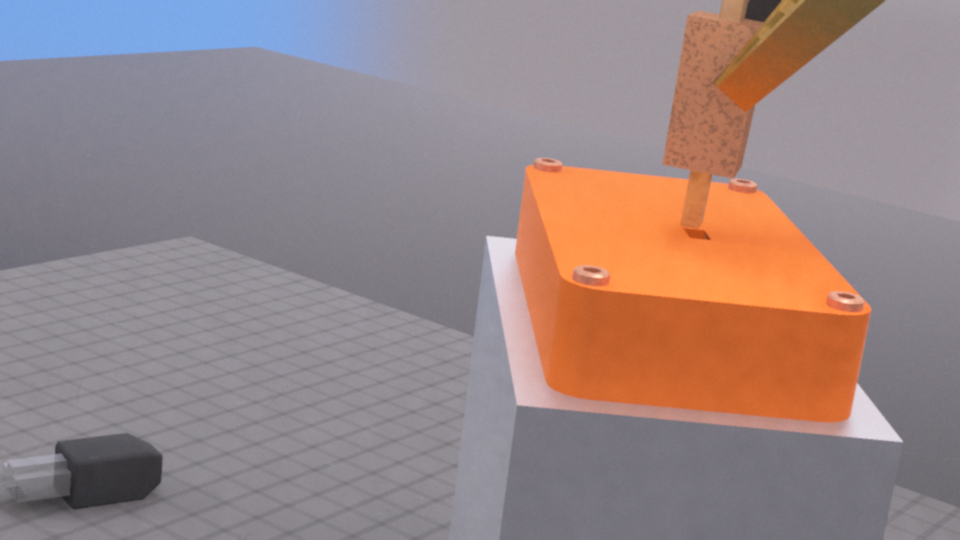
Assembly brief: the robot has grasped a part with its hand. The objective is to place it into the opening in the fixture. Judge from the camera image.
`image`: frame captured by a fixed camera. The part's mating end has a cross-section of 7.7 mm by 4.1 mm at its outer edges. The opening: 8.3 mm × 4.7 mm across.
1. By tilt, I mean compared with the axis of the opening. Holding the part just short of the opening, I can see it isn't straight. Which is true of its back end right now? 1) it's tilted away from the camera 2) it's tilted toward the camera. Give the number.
1

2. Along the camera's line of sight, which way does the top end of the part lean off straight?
Away from the camera

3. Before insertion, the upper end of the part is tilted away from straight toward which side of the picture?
Right

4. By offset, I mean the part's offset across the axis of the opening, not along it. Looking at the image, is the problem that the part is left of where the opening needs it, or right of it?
It's left of it.
